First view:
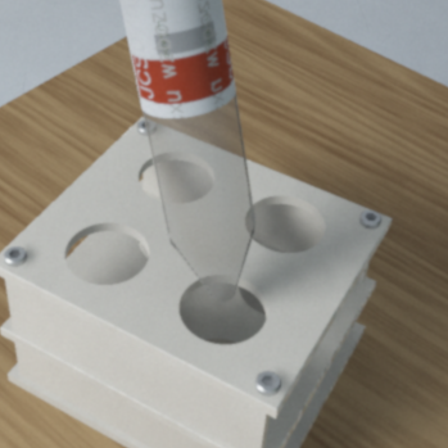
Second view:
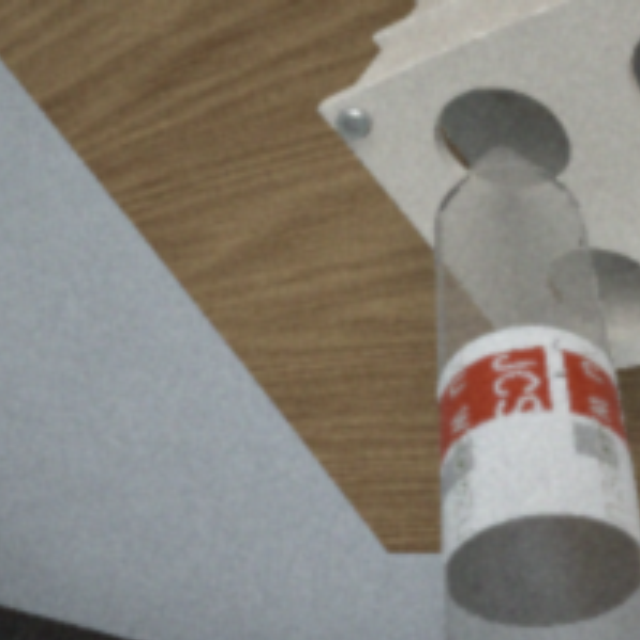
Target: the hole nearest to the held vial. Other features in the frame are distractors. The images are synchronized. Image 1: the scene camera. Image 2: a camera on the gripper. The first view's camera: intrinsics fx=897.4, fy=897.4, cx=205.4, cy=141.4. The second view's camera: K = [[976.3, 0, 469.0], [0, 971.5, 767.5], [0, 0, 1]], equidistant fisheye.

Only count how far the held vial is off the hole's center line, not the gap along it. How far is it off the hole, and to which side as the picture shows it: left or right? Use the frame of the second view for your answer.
1 mm to the right

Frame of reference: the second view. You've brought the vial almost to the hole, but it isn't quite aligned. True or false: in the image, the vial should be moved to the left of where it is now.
True

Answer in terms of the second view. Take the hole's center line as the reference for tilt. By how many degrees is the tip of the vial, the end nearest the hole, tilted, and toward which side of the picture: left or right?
15.8° to the left

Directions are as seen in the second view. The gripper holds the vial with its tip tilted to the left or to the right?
The tip is tilted to the left.

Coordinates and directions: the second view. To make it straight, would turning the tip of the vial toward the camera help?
Yes

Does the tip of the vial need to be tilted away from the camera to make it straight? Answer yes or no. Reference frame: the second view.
no
